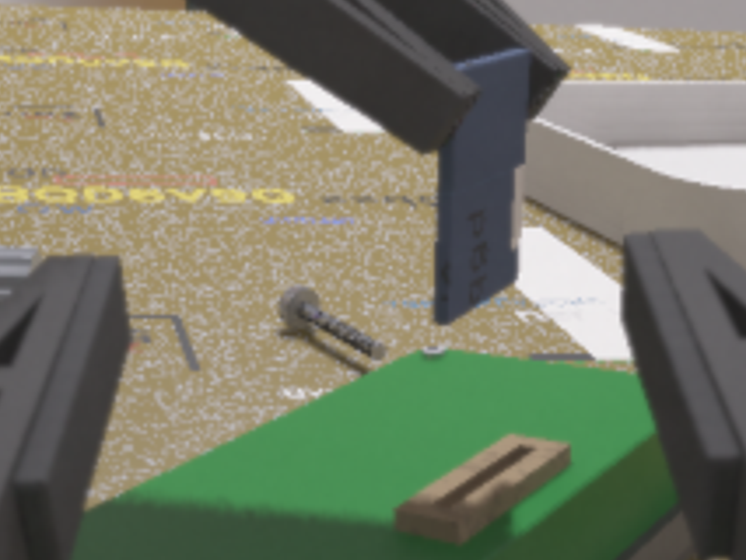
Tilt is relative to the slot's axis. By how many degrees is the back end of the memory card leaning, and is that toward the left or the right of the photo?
4.3°, toward the right.
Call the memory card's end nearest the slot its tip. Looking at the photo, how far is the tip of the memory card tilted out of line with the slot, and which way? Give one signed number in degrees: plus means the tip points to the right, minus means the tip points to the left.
-4.3°
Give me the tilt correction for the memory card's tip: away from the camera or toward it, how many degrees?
Toward the camera, 2.7°
